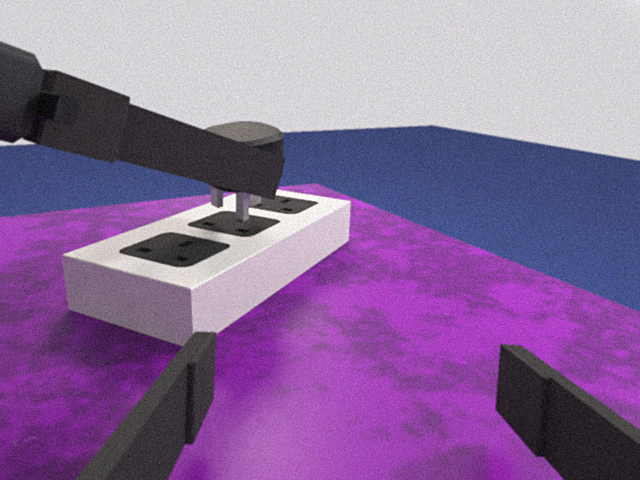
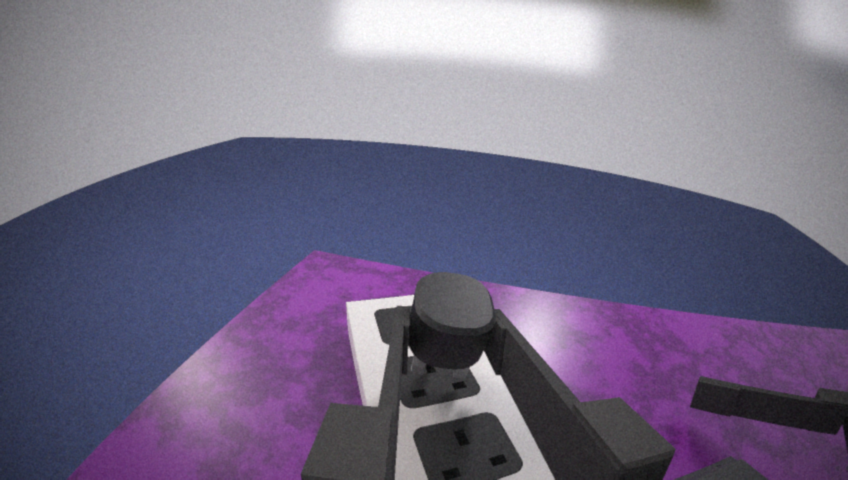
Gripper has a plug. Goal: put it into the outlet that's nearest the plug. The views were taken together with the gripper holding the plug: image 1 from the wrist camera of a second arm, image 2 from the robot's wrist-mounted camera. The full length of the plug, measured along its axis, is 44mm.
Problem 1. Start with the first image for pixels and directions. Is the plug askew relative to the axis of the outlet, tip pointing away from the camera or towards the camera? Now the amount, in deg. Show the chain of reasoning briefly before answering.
If it were straight, the plug would be seen about 74° from end-on
It's seen about 66° from end-on
Its top leans 74 - 66 = 8° towards the camera, so its tip points away from the camera
Answer: away, 8 degrees
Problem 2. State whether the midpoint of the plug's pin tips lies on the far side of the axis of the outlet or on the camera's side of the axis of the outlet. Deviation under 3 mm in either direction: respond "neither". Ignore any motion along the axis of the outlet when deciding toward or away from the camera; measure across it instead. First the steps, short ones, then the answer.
The first image: tip at (243, 207), outlet at (234, 222)
The second image: tip at (437, 360), outlet at (433, 376)
Let g be the gap along the axis, d the offset away from the first image's camera, and s the offset to the right in the first image
s ≈ 4.6 mm
In the first image it looks 8.3 mm out along the axis: 0.95 g + 0.3 d = 8.3
In the second image it looks 0.9 mm across the axis (right is positive): -0.84 d + 0.54 s = 0.9
Solving: g = 8.1 mm, d = 1.9 mm
Answer: neither
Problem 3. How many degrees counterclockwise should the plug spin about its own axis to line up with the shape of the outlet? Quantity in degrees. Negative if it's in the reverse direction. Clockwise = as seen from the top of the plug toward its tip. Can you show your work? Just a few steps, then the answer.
Across its tip, its midline runs from (226, 213) to (258, 202)
Matched to the outlet, that would run from (231, 215) to (254, 201)
So it's rolled about 16° clockwise
Answer: 16
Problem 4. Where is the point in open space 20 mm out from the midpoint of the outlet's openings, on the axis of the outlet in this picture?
(234, 188)
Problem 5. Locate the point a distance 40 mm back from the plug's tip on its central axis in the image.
(242, 138)
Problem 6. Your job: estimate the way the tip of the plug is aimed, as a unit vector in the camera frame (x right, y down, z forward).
[-0.06, 0.89, 0.45]
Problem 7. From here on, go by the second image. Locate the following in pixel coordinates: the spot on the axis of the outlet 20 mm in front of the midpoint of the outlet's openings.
(436, 350)
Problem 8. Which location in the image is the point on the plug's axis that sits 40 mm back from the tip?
(454, 304)
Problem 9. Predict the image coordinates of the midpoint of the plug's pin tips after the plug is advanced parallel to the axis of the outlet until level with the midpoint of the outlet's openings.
(436, 370)
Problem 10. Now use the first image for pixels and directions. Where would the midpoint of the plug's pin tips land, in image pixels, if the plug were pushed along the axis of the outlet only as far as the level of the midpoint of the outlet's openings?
(243, 221)
